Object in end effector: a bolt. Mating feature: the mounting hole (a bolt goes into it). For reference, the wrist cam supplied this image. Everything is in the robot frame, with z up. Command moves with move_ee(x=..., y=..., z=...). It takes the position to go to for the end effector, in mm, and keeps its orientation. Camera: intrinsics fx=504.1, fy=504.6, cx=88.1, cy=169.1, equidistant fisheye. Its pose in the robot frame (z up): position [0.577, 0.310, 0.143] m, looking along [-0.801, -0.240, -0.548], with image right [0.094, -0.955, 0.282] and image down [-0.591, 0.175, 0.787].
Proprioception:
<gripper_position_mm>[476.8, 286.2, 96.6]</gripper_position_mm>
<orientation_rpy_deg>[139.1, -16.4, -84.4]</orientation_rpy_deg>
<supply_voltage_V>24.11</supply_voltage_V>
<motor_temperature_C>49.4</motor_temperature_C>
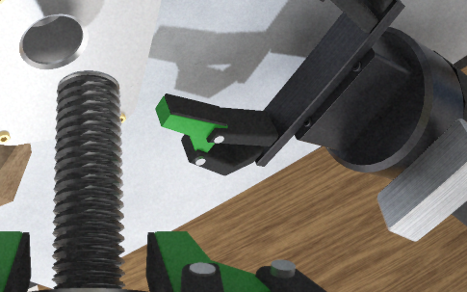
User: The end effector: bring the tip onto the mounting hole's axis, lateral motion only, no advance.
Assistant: move_ee(x=478.4, y=291.1, z=96.6)
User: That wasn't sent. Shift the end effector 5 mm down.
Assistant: move_ee(x=476.8, y=286.2, z=91.6)
